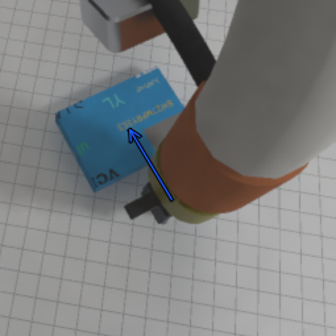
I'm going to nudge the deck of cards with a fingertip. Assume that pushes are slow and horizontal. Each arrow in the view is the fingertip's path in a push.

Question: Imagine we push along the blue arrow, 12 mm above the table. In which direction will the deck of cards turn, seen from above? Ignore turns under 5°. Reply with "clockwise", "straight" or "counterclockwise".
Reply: straight
